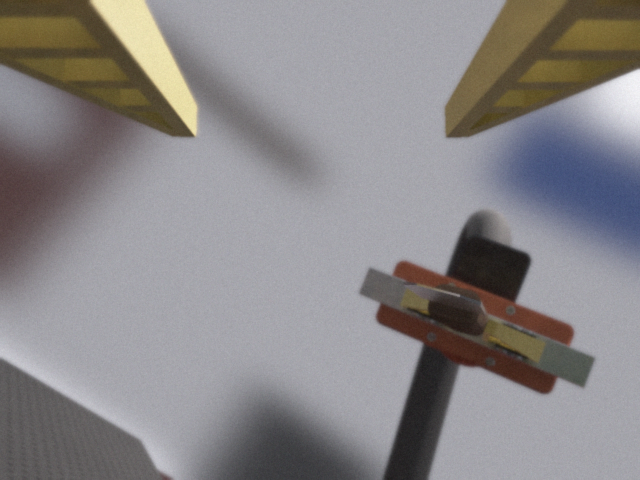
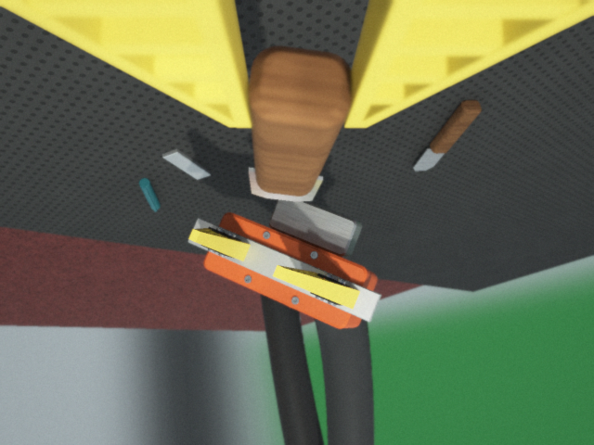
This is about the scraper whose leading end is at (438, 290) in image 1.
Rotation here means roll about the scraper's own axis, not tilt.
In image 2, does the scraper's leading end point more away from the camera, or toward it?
Away

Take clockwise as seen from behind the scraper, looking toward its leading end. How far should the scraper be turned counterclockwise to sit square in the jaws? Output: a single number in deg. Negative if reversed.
7

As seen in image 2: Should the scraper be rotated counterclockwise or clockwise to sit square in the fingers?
Counterclockwise

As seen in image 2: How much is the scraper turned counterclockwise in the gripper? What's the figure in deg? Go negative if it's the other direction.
-7
